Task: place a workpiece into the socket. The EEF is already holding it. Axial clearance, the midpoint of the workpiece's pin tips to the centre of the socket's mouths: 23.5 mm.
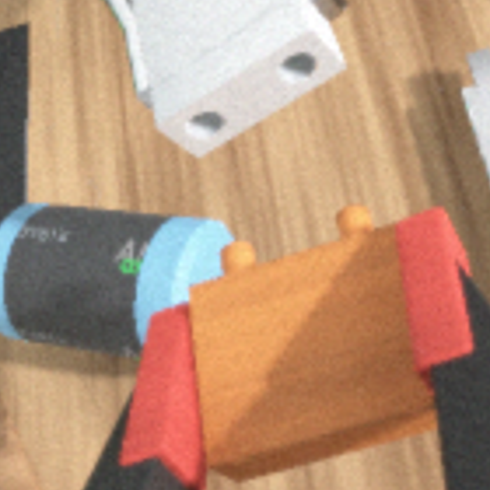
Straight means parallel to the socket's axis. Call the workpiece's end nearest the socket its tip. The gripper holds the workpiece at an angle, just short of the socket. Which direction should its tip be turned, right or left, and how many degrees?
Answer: Left, 5.1 degrees

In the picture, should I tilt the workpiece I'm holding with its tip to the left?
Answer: Yes

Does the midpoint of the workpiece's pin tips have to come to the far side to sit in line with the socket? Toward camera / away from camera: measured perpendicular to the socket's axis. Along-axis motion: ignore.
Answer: No

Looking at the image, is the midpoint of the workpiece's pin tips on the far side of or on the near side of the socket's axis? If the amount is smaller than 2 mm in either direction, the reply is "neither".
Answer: Far side

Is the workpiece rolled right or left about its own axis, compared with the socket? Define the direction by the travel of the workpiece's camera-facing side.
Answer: Right

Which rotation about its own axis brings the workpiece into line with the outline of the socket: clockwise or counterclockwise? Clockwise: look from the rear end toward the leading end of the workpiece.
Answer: Counterclockwise

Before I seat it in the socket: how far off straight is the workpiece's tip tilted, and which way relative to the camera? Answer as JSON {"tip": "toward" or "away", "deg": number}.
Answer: {"tip": "toward", "deg": 2.3}

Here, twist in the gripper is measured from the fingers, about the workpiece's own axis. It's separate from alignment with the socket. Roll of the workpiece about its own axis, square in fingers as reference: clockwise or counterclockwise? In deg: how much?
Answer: Clockwise, 7.2 deg
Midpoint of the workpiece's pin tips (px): (292, 229)
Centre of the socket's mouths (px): (251, 96)
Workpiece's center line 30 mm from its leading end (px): (332, 433)
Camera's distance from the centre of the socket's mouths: 13.5 cm
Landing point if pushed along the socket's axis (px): (256, 112)
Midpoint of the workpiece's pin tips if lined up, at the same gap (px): (287, 216)
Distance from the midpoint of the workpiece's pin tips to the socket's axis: 4.0 mm
